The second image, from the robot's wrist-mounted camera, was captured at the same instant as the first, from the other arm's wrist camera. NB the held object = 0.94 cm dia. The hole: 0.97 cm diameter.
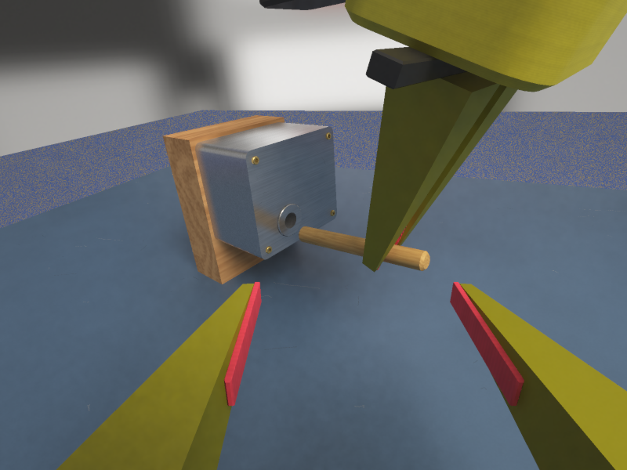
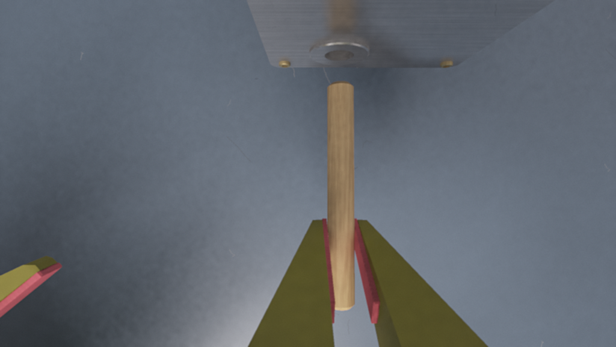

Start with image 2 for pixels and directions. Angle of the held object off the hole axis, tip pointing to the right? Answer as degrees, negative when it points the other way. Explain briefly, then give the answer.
Tip at (340, 84)
50 mm back along its center line: (340, 225)
If it were straight, that would be at (339, 223)
The difference has a component of 0.9 px to the right
At about 2.84 px/mm, that's 0.9 / 2.84 = 0.3 mm
Its back end leans asin(0.3 / 50) = 0° that way
Answer: 0
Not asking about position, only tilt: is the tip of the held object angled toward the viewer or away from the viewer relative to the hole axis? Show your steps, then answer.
If it were straight, the held object would be seen about 75° from end-on
It's seen about 70° from end-on
Its back end leans 75 - 70 = 5° toward the viewer, so its tip points away from the viewer
Answer: away
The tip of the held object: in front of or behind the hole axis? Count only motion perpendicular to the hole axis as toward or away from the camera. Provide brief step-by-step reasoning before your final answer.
Image 2: tip at (340, 84), hole at (339, 55)
Image 1: tip at (302, 233), hole at (290, 220)
Let g be the gap along the axis, d the offset away from image 2's camera, and s the offset to the right in image 2
s ≈ 0.5 mm
In image 2 it looks 9.6 mm out along the axis: 0.94 g + 0.34 d = 9.6
In image 1 it looks 5.4 mm across the axis (down is positive): 0.77 d - 0.64 s = 5.4
Solving: g = 7.5 mm, d = 7.4 mm
Answer: behind
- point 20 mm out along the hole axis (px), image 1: (316, 228)
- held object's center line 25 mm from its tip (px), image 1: (336, 241)
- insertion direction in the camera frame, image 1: [-0.77, -0.24, 0.59]
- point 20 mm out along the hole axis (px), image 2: (338, 116)
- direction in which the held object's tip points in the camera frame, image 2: [0.00, -1.00, 0.07]
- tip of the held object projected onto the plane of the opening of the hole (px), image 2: (340, 63)
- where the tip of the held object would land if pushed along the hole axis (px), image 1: (293, 230)
